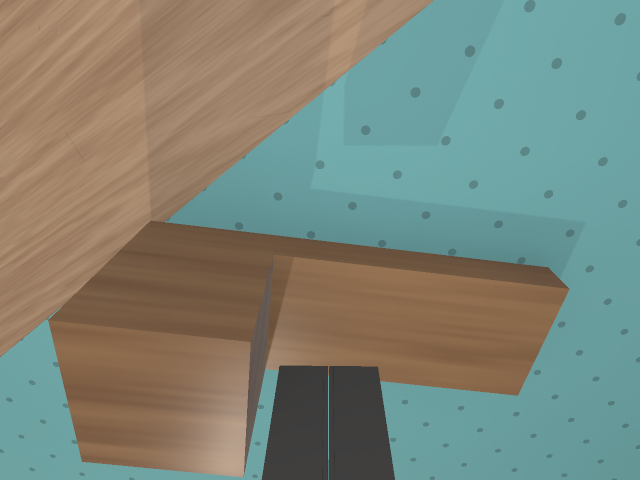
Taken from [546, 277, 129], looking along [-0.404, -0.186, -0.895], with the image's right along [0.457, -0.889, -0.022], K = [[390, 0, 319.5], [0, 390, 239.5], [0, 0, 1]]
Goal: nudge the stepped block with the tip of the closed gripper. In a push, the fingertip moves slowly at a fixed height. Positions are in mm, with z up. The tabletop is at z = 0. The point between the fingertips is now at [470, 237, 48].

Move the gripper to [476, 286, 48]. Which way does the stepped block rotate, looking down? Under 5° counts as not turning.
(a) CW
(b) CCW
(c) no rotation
b

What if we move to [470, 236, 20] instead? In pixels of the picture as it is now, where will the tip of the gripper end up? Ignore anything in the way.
[330, 323]

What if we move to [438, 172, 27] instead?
[434, 452]

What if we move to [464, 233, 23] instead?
[329, 343]

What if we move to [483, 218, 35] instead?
[402, 346]

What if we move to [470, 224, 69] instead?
[372, 470]
